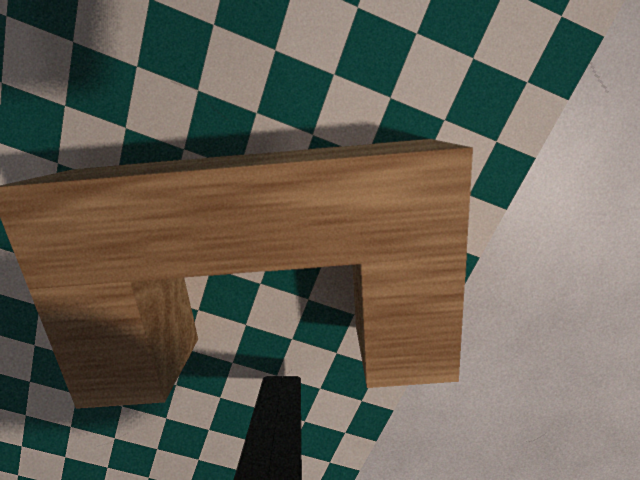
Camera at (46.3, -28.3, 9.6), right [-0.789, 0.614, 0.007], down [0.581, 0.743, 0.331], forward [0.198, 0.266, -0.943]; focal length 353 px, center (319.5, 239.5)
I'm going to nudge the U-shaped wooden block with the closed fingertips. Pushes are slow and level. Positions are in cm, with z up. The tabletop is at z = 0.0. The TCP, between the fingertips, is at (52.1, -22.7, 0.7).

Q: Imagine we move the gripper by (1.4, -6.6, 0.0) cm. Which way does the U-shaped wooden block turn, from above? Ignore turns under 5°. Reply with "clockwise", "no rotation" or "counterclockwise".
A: clockwise
